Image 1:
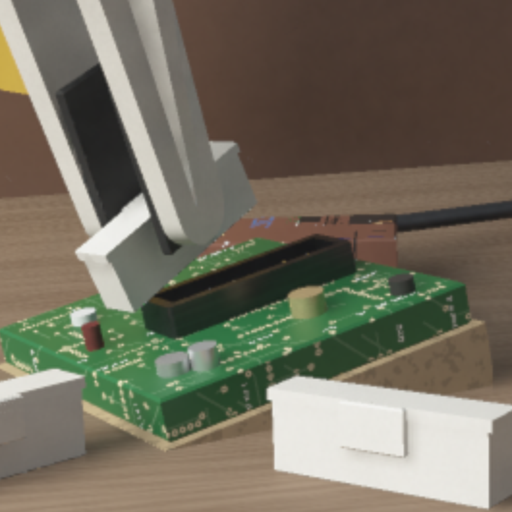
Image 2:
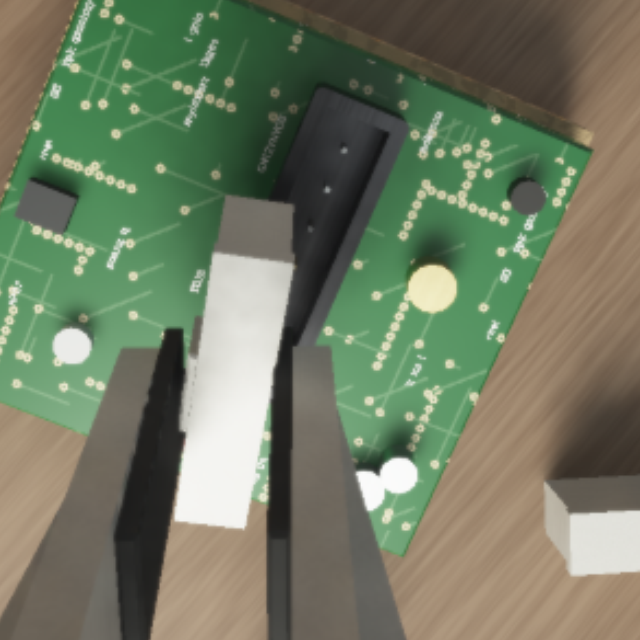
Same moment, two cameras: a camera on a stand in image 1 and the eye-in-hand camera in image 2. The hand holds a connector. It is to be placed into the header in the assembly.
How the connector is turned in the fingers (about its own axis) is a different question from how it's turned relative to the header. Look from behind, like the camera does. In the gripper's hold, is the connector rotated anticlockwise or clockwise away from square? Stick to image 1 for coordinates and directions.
It's rotated clockwise by 9 degrees.

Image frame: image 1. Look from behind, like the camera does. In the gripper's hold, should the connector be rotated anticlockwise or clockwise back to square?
It should be rotated anticlockwise by 9 degrees.

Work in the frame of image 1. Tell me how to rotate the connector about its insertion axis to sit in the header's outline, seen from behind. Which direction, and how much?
Clockwise, 13 degrees

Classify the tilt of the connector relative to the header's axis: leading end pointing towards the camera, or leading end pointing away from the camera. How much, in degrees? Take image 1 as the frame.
Away, 12 deg

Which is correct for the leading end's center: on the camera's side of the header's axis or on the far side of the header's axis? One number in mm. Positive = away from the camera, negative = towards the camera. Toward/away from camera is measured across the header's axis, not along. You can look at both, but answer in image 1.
-1

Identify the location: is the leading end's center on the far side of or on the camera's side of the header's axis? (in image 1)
Camera's side
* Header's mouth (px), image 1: (245, 269)
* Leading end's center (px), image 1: (183, 255)
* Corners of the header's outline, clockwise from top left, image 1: (151, 295), (313, 237), (338, 242), (173, 302)
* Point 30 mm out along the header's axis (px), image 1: (216, 126)
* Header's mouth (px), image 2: (302, 251)
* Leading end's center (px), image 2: (239, 325)
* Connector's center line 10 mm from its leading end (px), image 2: (233, 376)
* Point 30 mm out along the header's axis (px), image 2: (300, 336)
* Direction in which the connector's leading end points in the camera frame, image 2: [-0.01, -0.41, 0.91]
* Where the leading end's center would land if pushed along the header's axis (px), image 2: (242, 309)
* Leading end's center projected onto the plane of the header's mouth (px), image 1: (189, 282)
